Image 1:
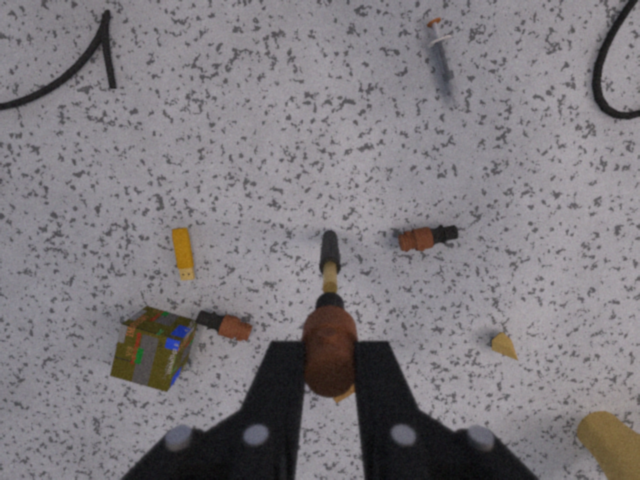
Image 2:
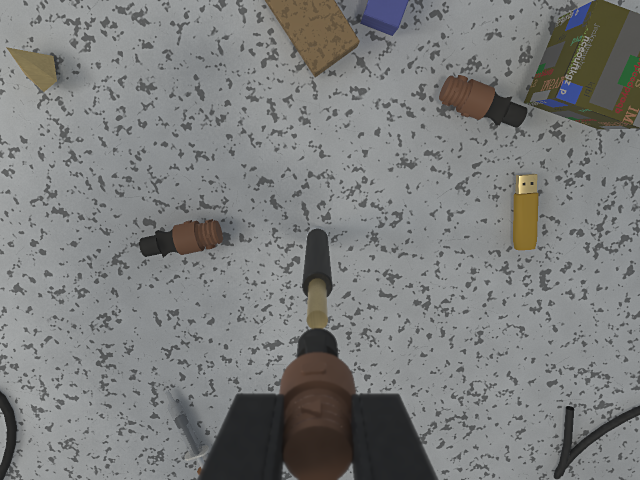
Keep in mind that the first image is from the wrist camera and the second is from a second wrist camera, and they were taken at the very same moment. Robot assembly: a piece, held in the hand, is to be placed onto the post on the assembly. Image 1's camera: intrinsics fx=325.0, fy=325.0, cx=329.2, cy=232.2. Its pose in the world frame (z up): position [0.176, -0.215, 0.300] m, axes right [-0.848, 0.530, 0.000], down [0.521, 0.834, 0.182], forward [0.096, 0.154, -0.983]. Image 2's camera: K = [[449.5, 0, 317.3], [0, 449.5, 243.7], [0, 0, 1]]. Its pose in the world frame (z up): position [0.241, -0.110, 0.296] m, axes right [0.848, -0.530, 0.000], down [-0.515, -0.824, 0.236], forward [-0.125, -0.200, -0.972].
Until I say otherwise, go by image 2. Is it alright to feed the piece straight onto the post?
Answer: Yes. It's lined up and straight, so guide it straight on.
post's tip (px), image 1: (330, 288)
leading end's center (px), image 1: (329, 305)
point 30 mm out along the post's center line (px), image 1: (330, 314)
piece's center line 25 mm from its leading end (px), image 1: (329, 332)
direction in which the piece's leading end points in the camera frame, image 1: [0.00, -0.18, 0.98]
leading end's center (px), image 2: (317, 345)
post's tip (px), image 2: (317, 320)
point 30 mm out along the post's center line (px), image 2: (317, 360)
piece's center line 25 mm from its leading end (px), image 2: (317, 388)
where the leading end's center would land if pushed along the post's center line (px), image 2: (317, 320)
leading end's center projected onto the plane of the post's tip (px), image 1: (329, 288)
